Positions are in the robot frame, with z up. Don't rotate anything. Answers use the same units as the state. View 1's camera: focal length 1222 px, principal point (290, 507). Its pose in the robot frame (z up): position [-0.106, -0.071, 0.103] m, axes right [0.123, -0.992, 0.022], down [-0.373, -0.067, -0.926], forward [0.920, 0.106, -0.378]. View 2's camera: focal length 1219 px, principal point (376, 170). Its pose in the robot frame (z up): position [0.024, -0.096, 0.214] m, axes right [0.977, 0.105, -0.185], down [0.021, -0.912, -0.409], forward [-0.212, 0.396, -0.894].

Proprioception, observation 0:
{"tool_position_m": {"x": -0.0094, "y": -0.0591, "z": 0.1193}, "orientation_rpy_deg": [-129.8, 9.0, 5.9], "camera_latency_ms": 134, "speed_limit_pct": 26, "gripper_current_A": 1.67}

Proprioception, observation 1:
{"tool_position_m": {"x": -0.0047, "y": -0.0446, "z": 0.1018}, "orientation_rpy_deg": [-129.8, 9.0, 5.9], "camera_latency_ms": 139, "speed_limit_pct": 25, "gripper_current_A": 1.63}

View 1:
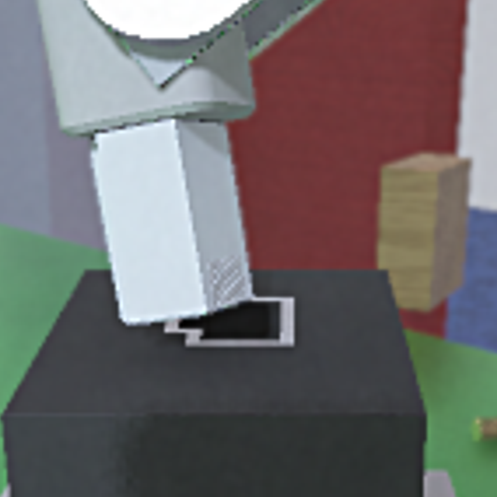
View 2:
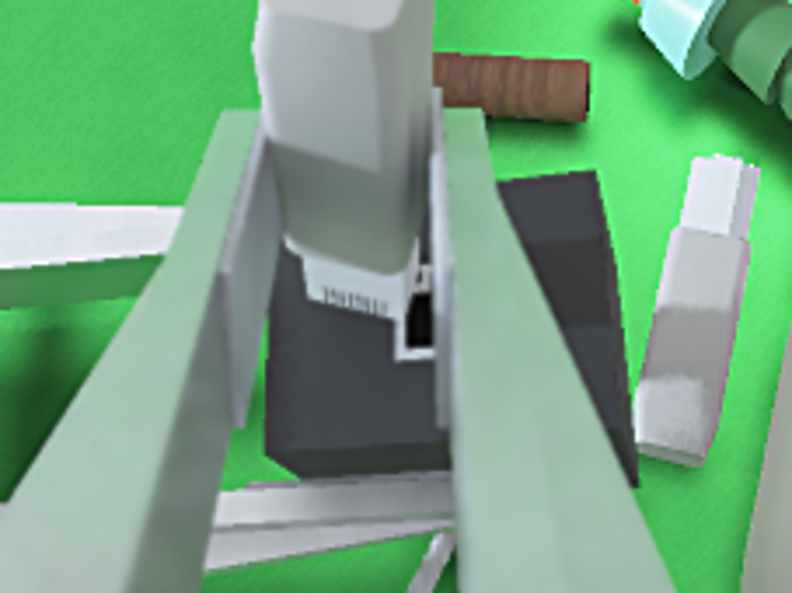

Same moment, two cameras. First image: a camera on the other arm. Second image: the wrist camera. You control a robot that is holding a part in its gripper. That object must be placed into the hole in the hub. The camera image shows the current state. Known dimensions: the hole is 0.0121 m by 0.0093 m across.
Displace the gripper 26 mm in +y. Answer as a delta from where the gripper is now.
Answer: {"x": 0.0000, "y": 0.0260, "z": 0.0000}

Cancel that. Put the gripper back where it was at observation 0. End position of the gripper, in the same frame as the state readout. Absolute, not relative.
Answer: {"x": -0.0094, "y": -0.0591, "z": 0.1193}

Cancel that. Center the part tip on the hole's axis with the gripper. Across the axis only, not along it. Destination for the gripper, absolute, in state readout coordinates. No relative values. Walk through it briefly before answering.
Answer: Now at {"x": -0.0047, "y": -0.0446, "z": 0.1018}
Move by {"x": 0.0105, "y": -0.0023, "z": 0.0007}
x: -0.0047 + 0.0105 = 0.0058
y: -0.0446 - 0.0023 = -0.0469
z: 0.1018 + 0.0007 = 0.1025
Answer: {"x": 0.0058, "y": -0.0469, "z": 0.1025}
